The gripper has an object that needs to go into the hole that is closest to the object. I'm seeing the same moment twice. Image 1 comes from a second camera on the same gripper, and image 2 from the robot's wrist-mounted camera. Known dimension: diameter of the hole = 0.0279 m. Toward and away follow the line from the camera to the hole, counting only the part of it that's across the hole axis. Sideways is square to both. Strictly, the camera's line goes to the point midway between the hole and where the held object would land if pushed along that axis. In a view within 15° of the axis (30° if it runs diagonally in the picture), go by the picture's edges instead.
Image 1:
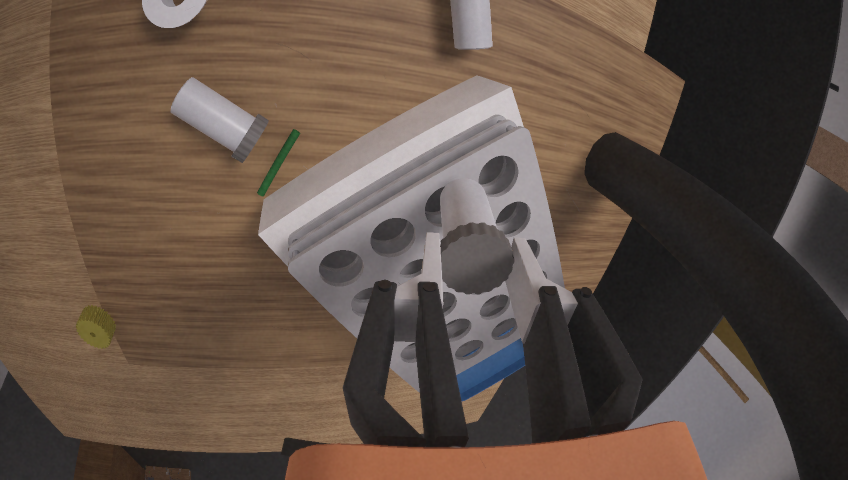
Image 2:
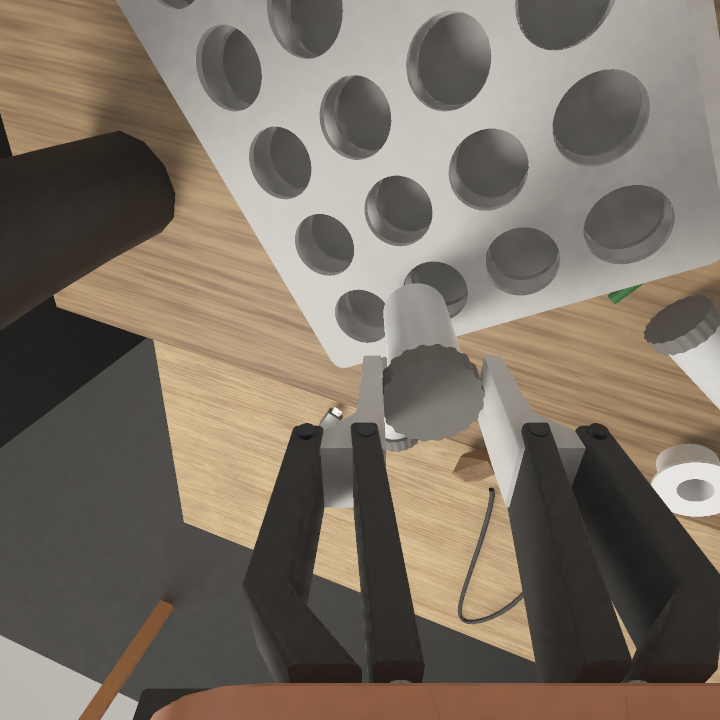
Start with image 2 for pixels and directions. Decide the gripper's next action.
Swing the object's back end 17° left and 7° farther from the camera, pivoting on its tip. Shift the object 0.0045 m right and 0.0093 m closer to the camera. Then guide it straight in.

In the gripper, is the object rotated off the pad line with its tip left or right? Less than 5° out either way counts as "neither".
neither

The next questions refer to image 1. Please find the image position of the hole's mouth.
(447, 206)

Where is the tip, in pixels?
(463, 198)

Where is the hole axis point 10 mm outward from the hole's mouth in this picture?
(453, 215)

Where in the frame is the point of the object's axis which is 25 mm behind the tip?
(467, 221)

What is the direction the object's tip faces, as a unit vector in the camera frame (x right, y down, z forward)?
[0.00, -0.56, 0.83]

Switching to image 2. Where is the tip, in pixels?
(414, 311)

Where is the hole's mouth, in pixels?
(434, 292)

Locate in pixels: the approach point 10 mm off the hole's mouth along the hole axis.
(430, 302)

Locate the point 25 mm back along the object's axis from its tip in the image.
(420, 341)

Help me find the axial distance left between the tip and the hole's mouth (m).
0.0053

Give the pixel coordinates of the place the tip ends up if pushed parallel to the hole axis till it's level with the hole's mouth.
(417, 305)

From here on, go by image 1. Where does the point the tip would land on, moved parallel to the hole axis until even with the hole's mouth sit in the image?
(459, 194)

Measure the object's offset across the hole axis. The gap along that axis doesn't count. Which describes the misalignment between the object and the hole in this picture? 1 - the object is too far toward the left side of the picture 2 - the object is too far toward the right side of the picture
2

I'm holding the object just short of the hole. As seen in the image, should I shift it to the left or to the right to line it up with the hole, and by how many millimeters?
To the left, 10.3 mm
